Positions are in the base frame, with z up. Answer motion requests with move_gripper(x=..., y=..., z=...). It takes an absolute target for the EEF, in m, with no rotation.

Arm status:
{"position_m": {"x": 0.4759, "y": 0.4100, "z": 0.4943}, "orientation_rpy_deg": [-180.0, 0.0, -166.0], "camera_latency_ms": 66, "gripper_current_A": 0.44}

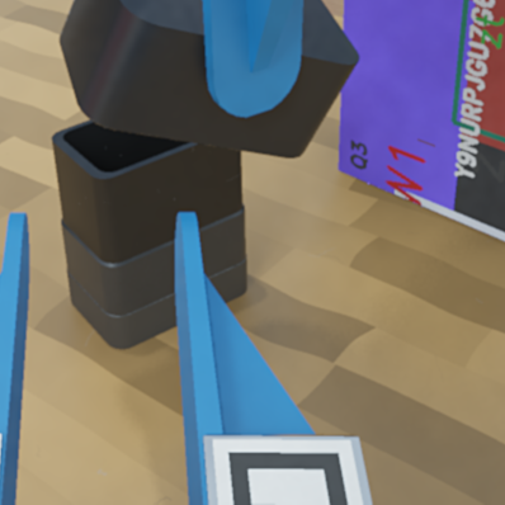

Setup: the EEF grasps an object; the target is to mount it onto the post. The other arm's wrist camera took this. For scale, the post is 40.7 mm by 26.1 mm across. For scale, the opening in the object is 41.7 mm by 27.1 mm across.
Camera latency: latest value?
66 ms
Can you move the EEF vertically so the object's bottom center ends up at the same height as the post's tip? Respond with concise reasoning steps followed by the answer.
Now at {"x": 0.4759, "y": 0.4100, "z": 0.4943}
Move by {"x": 0.0000, "y": 0.0000, "z": -0.0341}
x: 0.4759 + 0.0000 = 0.4759
y: 0.4100 + 0.0000 = 0.4100
z: 0.4943 - 0.0341 = 0.4602
So: move_gripper(x=0.4759, y=0.4100, z=0.4602)
